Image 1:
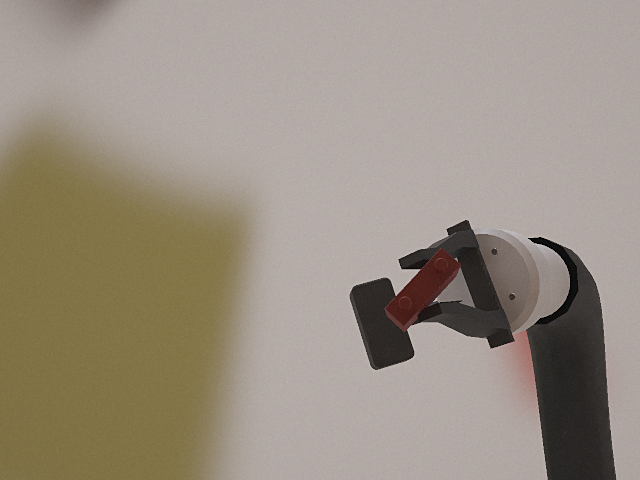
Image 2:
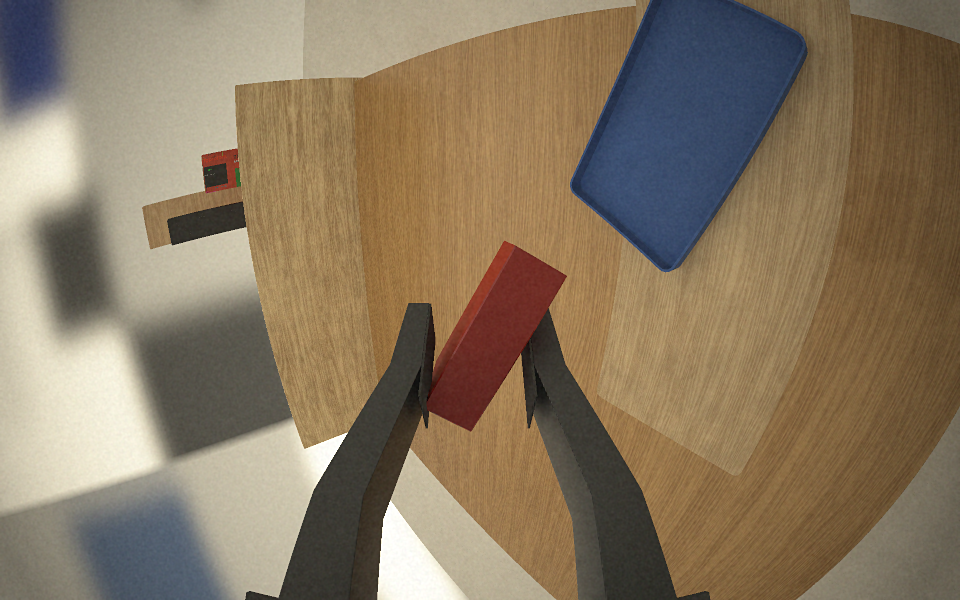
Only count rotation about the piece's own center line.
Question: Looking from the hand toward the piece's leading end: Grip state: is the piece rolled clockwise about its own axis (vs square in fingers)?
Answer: Yes
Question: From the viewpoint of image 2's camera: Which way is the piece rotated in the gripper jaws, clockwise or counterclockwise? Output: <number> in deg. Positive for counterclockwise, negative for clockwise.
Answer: -29
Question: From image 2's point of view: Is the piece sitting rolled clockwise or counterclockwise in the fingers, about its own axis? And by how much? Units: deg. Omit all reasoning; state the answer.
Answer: Clockwise, 29 degrees
